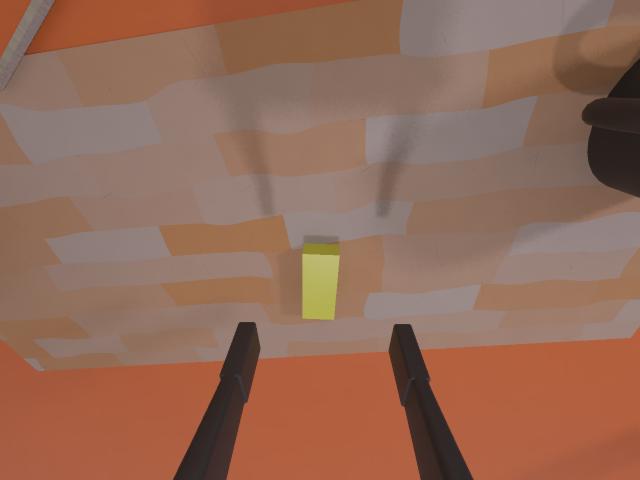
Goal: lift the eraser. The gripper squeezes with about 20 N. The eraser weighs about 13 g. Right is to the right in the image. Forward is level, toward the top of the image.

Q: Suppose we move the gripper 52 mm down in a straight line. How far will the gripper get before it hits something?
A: All the way
